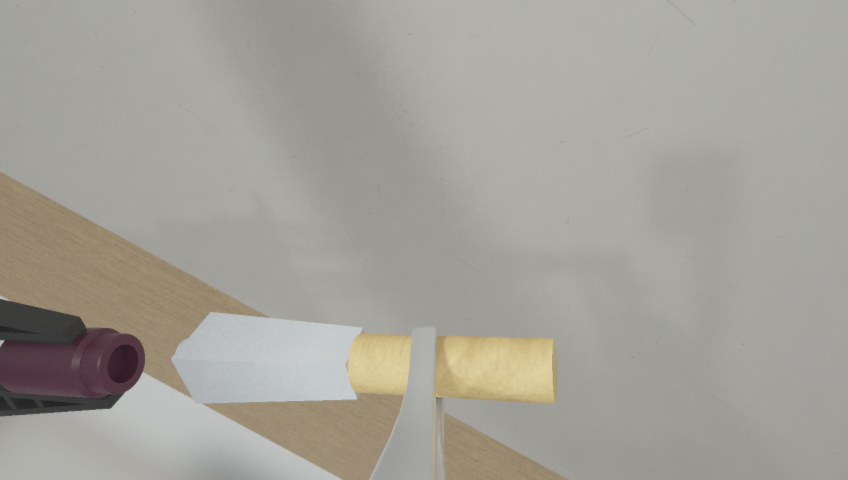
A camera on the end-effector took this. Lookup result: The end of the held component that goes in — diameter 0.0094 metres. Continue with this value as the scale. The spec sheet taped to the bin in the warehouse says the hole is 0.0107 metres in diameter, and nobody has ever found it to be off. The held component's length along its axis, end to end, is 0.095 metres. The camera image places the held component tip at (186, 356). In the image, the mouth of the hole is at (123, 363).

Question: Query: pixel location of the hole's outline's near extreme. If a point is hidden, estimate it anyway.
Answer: (107, 363)

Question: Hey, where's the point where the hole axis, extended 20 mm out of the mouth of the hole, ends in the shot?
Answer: (181, 366)

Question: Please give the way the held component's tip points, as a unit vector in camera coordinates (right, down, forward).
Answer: [-0.95, 0.04, 0.30]

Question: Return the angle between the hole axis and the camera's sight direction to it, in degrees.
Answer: 45

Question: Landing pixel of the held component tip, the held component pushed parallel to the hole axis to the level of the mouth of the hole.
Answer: (118, 353)

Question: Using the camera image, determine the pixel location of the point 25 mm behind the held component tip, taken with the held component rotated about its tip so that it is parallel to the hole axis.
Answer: (268, 359)

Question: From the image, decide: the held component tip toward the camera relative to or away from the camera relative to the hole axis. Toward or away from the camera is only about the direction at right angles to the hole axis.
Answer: Toward

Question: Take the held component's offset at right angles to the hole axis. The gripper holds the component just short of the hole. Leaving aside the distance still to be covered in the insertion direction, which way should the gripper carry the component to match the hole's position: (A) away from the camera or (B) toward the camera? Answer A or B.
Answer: A

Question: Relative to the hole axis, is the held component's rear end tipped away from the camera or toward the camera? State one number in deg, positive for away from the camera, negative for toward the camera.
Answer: 0
